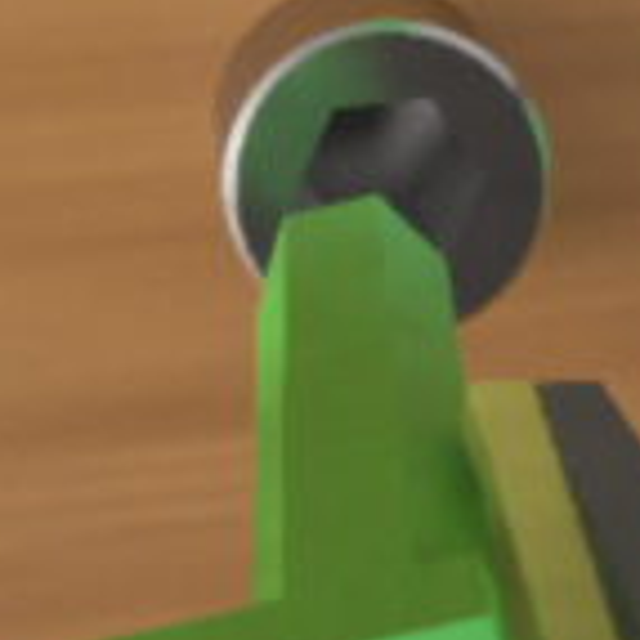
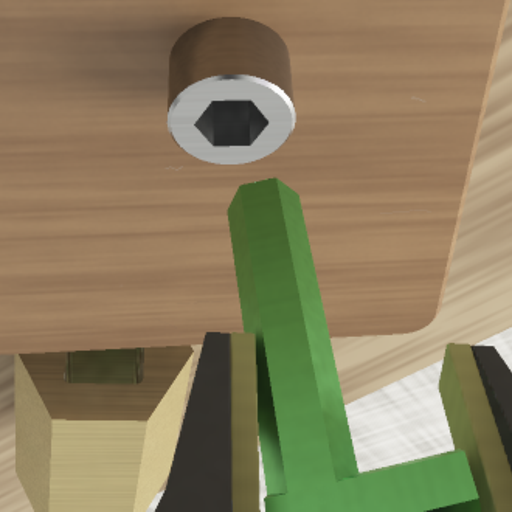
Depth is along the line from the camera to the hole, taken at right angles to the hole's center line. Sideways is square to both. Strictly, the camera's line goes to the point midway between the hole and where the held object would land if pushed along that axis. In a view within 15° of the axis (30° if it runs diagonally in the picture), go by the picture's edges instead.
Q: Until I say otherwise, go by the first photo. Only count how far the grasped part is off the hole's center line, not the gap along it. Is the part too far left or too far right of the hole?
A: left
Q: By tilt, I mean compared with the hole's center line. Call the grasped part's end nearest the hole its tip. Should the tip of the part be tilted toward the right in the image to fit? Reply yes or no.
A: no
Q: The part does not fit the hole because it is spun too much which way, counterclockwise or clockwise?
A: counterclockwise
